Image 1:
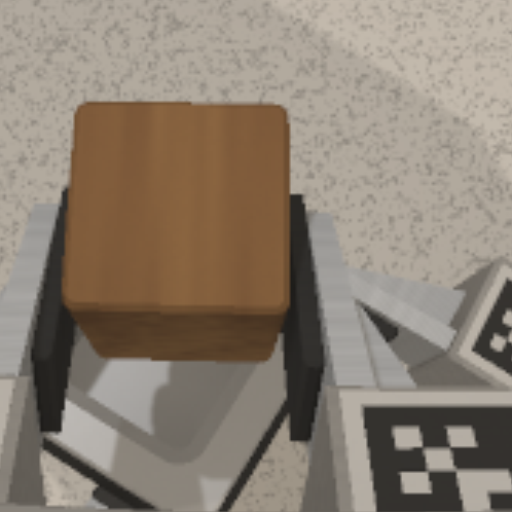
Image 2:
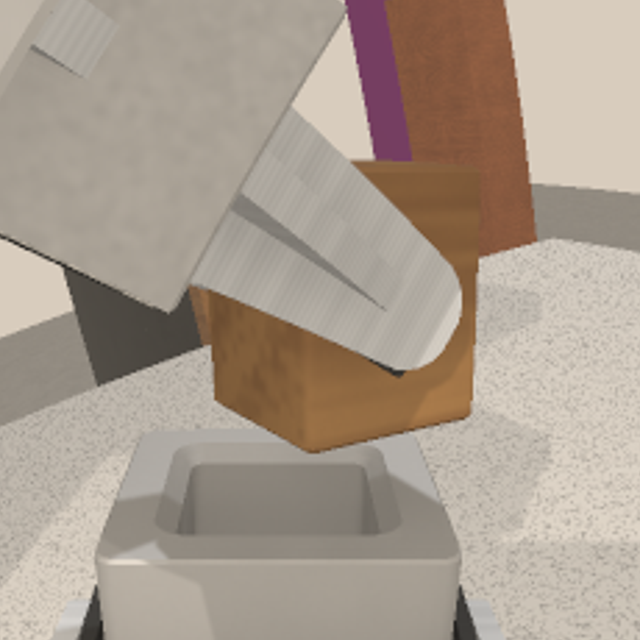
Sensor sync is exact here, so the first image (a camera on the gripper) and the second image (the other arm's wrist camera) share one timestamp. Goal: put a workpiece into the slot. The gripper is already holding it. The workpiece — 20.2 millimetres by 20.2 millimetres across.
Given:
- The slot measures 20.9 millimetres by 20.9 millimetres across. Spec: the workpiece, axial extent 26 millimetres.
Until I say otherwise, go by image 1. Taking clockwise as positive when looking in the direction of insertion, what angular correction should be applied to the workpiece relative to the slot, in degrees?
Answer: 30.1°
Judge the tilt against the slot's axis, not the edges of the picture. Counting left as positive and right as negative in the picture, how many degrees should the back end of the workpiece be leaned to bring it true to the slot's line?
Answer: -1.6°
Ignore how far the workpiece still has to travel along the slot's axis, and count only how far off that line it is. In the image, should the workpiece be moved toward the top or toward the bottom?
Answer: Bottom
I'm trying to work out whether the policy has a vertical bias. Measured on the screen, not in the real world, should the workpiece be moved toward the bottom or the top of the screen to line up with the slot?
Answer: Bottom
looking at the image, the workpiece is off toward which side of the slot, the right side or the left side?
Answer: the right side
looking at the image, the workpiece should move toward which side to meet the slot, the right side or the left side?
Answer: the left side
